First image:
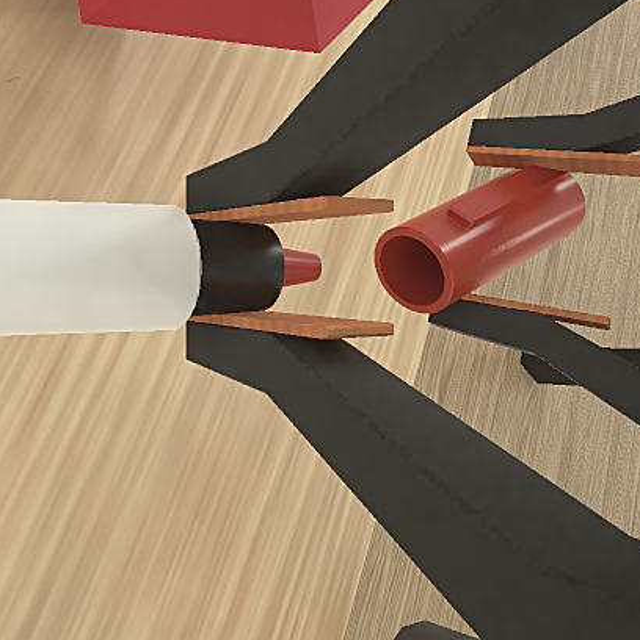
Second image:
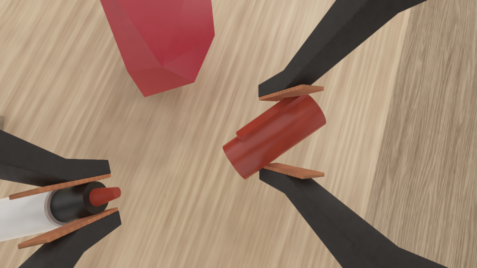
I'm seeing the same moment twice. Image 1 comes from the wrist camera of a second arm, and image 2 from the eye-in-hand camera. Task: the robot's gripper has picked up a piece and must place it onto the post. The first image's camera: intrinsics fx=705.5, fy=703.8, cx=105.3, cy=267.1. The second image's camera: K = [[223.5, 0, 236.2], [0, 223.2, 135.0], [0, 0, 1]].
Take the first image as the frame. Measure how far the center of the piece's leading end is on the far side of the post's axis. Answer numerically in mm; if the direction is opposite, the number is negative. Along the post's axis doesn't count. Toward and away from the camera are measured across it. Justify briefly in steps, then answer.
The first image: leading end at (410,271), post at (313,267)
The second image: leading end at (233,162), post at (117,192)
Let g be the gap along the axis, d the offset away from the first image's camera, and s the offset downward in the first image
s ≈ 0.7 mm
In the first image it looks 20.1 mm out along the axis: 0.81 g - 0.59 d = 20.1
In the second image it looks 51.3 mm out along the axis: 0.78 g + 0.63 d + 0.04 s = 51.3
Solving: g = 44.2 mm, d = 26.6 mm
Answer: 26.6
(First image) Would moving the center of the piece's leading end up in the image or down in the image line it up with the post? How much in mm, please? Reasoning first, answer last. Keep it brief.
Leading end at (410,271), post at (313,267)
Gap along the axis ≈ 44.4 mm
Pushed straight on, it lands at (228,271)
Its miss has a component of 3.9 px down in the image
Scale that way ≈ 5.67 px/mm
Offset = 3.9 / 5.67 = 0.7 mm
Answer: up, 0.7 mm
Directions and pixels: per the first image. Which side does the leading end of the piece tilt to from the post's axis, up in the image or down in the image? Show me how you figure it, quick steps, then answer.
Leading end at (410,271)
30 mm back along its center line: (498,224)
If it were straight, that would be at (515,271)
The difference has a component of 46.8 px up in the image
At about 4.33 px/mm, that's 46.8 / 4.33 = 10.8 mm
Its rear end leans asin(10.8 / 30) = 21° that way, so its leading end points down in the image
Answer: down
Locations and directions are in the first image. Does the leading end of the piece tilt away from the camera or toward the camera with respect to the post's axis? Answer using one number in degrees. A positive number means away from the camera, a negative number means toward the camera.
-5
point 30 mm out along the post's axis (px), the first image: (460,267)
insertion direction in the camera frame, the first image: [-0.94, 0.00, -0.34]
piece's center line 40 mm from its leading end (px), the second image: (301,115)
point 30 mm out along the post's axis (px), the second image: (185,176)
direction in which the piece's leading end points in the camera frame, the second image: [-0.82, 0.58, 0.04]
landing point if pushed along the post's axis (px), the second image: (153,182)
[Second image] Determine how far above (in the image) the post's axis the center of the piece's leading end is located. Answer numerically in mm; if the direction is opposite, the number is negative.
0.7
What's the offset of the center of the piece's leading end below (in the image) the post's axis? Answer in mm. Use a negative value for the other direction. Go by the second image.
-0.7
